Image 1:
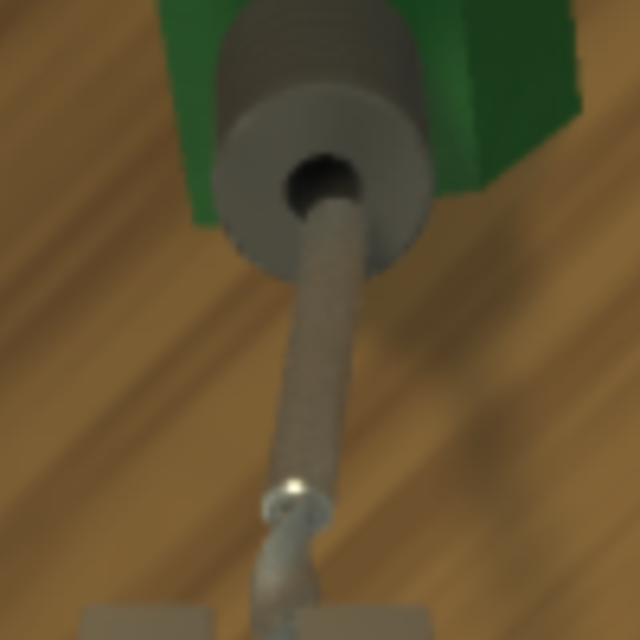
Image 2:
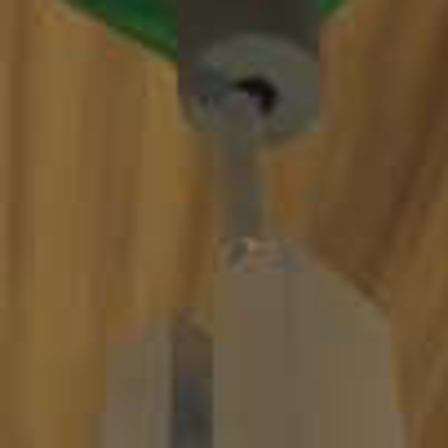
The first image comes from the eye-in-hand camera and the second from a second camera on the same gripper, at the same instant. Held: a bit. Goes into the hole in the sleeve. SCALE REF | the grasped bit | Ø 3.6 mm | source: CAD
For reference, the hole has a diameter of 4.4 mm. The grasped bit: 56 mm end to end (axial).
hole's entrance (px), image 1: [323, 190]
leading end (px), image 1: [338, 220]
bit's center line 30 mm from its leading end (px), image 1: [287, 581]
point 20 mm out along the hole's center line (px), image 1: [331, 357]
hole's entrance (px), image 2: [253, 97]
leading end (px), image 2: [238, 107]
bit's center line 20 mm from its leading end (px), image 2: [243, 226]
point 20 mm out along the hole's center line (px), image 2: [272, 255]
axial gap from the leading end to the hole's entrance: 0.16 cm
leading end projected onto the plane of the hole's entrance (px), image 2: [237, 96]
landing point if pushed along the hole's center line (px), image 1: [338, 208]

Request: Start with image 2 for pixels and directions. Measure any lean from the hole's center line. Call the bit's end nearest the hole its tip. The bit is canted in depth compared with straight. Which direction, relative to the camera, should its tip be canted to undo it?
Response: Toward the camera

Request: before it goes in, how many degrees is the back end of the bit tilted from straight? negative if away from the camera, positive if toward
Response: +12°

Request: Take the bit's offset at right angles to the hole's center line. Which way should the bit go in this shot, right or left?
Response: It should go right.

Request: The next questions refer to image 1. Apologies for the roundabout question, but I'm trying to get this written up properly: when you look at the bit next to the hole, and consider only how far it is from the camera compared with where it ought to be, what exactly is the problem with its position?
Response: It's too far from the camera

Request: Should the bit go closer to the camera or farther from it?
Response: Closer
